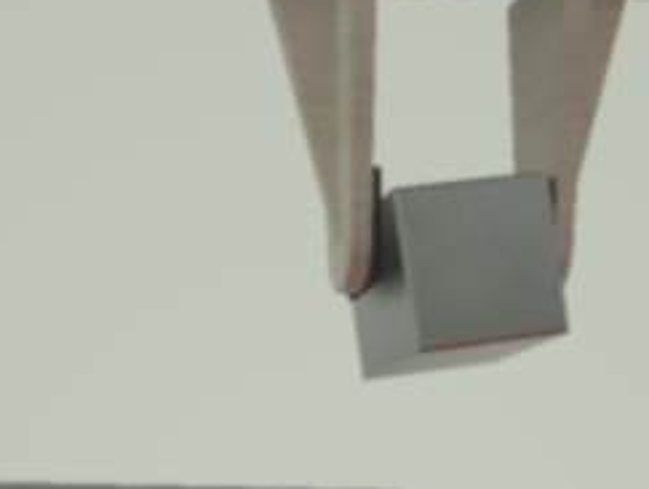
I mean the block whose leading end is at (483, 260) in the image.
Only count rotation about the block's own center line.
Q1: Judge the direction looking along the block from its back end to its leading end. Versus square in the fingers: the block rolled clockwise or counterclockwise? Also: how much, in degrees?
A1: clockwise, 9°
